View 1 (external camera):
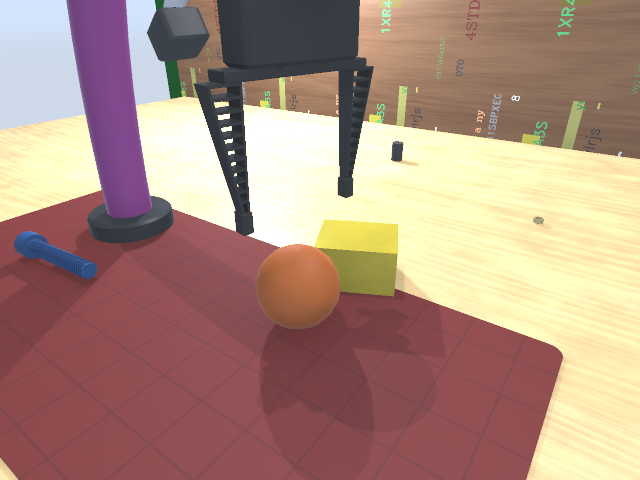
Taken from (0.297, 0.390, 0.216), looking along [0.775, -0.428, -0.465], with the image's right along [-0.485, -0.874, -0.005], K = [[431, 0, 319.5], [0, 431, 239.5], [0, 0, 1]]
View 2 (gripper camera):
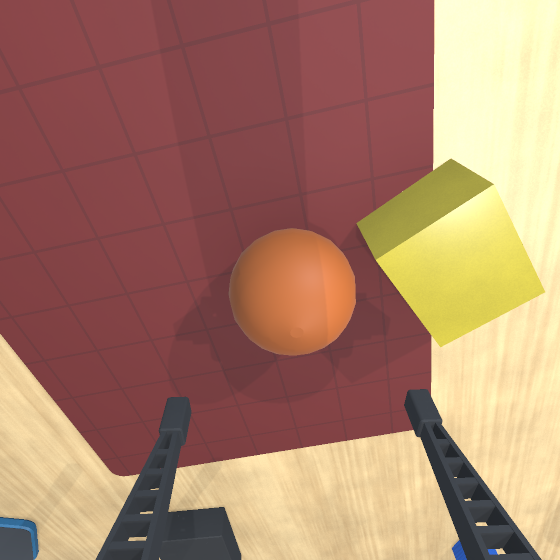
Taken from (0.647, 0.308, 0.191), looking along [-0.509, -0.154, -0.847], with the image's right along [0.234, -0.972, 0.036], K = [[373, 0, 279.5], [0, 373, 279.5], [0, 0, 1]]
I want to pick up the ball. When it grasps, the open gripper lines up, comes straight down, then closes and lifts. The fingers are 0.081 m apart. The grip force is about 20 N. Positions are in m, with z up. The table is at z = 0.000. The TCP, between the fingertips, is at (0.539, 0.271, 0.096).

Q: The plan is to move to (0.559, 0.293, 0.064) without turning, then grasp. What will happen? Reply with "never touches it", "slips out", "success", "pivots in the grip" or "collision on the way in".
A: never touches it
